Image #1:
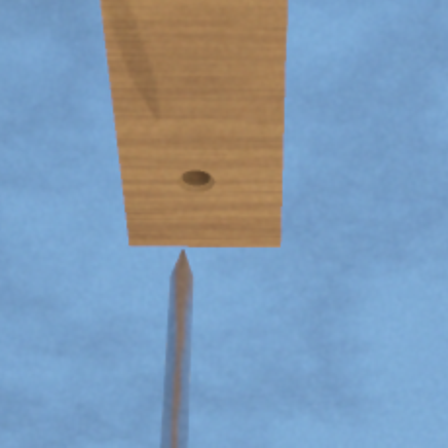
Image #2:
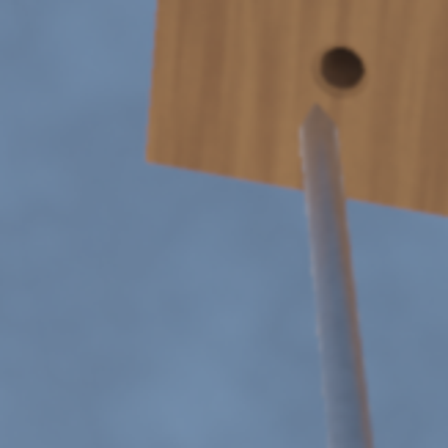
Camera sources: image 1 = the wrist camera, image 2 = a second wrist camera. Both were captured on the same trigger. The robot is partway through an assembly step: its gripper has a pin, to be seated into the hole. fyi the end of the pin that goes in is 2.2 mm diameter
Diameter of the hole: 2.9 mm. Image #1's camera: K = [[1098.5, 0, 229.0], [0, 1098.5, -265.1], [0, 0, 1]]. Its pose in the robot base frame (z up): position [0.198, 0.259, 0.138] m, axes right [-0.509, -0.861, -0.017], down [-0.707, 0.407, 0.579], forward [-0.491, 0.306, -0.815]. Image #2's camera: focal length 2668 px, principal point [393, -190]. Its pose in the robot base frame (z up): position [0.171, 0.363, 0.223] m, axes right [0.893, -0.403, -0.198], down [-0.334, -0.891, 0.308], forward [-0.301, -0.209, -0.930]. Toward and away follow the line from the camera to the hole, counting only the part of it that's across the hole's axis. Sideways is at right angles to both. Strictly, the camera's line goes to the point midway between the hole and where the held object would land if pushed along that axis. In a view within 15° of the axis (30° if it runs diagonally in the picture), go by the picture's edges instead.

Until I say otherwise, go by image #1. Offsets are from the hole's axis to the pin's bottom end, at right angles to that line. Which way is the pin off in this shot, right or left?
It's off to the left.

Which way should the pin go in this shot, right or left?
It should go right.

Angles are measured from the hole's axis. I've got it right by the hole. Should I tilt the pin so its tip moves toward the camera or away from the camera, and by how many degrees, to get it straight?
Tip toward the camera, 16°

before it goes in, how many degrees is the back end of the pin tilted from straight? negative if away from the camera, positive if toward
+16°
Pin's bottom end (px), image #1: [183, 250]
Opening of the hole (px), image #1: [196, 181]
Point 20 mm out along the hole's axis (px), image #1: [186, 390]
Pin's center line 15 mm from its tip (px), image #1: [176, 389]
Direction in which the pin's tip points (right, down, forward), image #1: [0.00, -0.33, 0.94]
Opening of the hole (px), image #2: [340, 71]
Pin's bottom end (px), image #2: [315, 105]
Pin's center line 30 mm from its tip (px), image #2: [345, 385]
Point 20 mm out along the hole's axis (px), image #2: [263, 213]
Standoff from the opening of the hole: 0.7 cm
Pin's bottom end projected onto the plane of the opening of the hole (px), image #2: [342, 57]
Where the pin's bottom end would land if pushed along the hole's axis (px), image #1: [186, 181]

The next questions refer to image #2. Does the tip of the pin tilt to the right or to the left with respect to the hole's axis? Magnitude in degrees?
Left, 15 degrees
